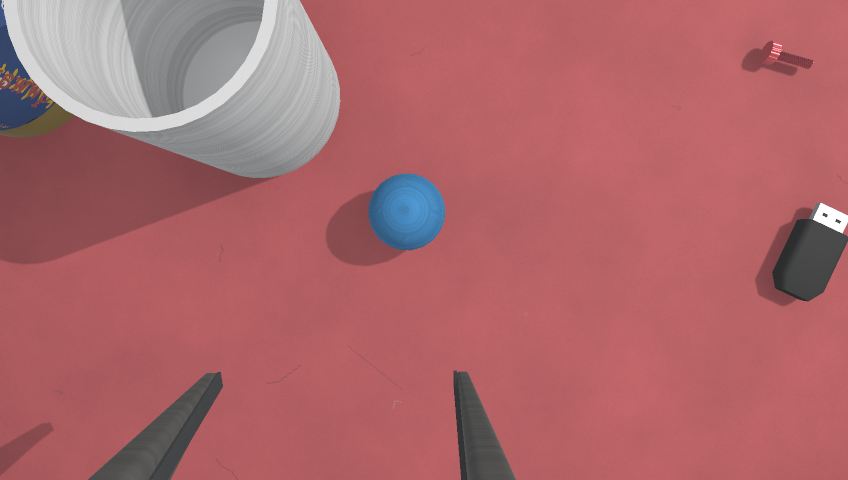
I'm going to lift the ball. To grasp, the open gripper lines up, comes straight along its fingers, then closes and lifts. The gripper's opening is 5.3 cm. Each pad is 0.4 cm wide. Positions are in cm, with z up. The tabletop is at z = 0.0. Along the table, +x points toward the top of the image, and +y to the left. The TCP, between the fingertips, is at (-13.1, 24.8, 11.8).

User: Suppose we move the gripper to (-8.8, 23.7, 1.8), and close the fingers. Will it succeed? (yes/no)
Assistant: yes
